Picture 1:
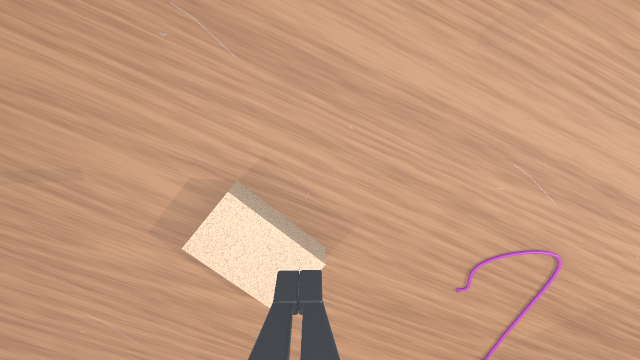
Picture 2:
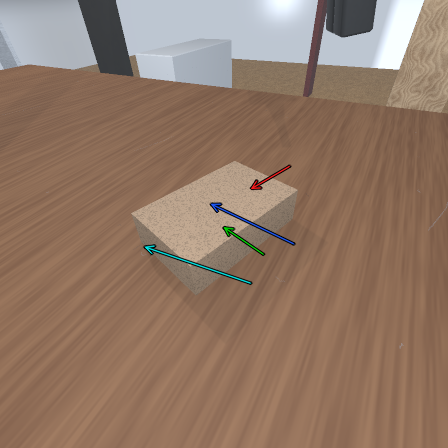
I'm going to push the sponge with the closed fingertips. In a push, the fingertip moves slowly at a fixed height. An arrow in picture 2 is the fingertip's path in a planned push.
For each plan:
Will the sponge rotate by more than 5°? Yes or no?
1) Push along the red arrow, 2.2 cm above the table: No
